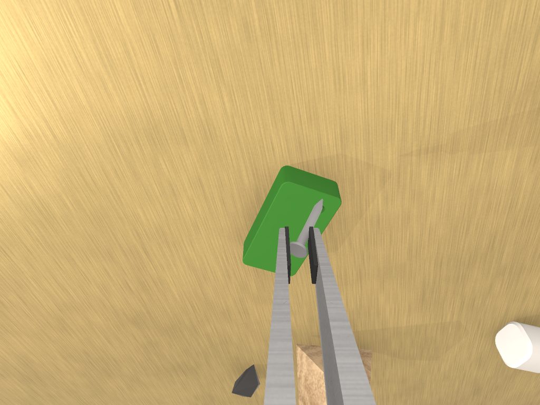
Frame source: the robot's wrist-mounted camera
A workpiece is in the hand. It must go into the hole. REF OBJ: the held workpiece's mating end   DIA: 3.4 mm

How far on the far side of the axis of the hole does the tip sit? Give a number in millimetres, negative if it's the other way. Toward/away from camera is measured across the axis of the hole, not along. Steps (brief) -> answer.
Tip at (322, 199), hole at (319, 209)
Gap along the axis ≈ 5.8 mm
Pushed straight in, it lands at (320, 190)
Its miss has a component of 18.2 px toward the camera
Scale that way ≈ 1.86 px/mm
Offset = 18.2 / 1.86 = 9.8 mm
Answer: -9.8
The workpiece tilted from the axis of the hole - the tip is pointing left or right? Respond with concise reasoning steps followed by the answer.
Tip at (322, 199)
20 mm back along its center line: (304, 234)
If it were straight, that would be at (328, 233)
The difference has a component of 23.6 px left
At about 2.75 px/mm, that's 23.6 / 2.75 = 8.6 mm
Its back end leans asin(8.6 / 20) = 25° that way, so its tip points right
Answer: Right
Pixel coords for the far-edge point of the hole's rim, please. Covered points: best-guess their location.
(320, 213)
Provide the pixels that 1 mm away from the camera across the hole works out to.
1.8
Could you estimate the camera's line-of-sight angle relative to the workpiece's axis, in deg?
47
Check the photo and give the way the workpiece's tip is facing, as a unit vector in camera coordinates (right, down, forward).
[0.41, -0.66, 0.63]
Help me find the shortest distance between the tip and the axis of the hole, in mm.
10.0
